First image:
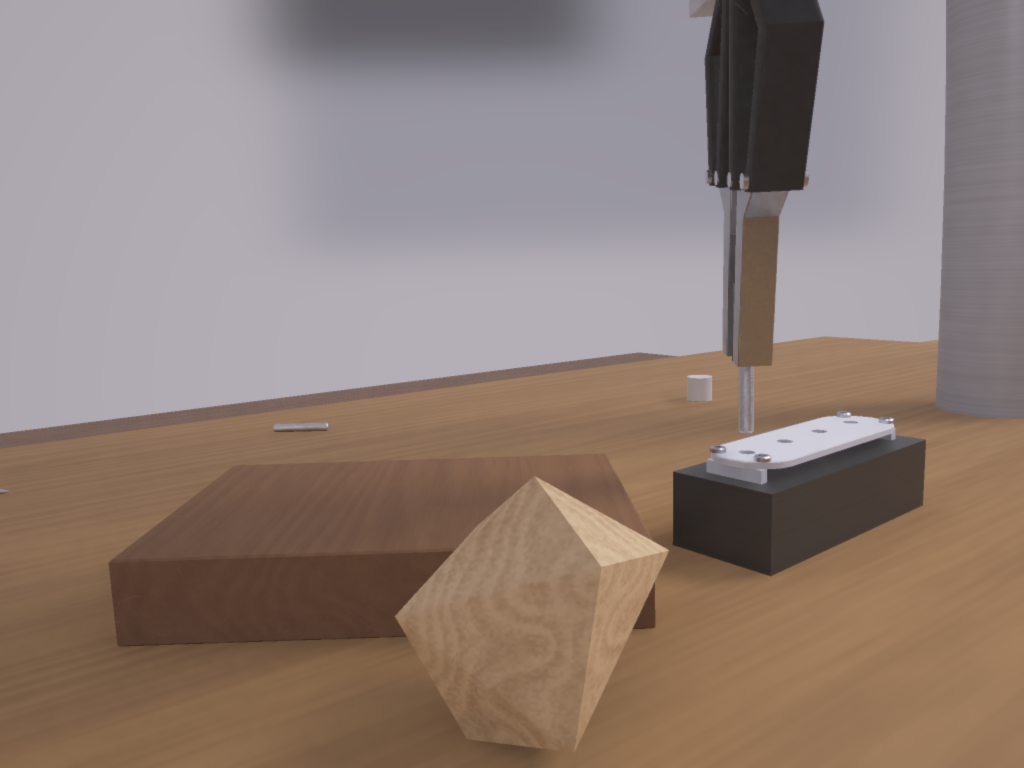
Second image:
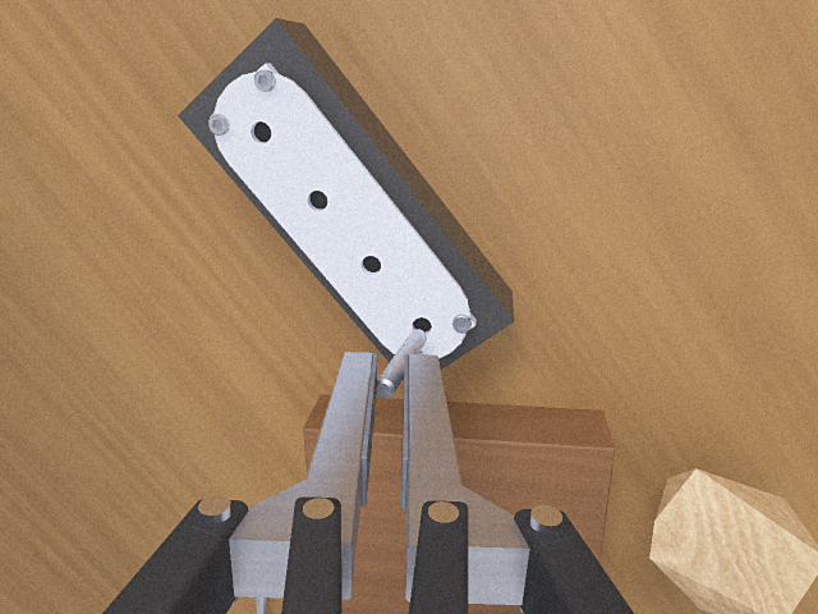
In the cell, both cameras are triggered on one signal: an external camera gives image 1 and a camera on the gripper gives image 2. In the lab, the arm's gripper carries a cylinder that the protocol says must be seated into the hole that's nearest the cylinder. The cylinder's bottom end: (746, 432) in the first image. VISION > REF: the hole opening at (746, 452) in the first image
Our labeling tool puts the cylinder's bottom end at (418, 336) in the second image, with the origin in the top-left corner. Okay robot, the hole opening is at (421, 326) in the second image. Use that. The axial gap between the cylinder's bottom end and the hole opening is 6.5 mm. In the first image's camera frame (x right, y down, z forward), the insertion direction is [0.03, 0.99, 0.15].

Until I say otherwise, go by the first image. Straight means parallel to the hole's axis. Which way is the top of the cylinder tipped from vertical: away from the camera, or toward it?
away

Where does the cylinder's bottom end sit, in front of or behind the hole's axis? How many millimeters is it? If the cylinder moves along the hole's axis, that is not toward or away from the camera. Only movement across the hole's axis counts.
0.1 mm behind
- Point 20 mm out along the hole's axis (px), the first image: (747, 392)
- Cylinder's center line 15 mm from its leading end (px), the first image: (746, 387)
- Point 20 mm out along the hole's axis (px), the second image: (413, 357)
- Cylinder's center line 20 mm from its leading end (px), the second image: (398, 367)
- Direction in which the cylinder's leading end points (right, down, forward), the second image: [0.26, -0.33, 0.91]
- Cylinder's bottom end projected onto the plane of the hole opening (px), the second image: (421, 327)
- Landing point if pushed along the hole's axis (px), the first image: (746, 452)
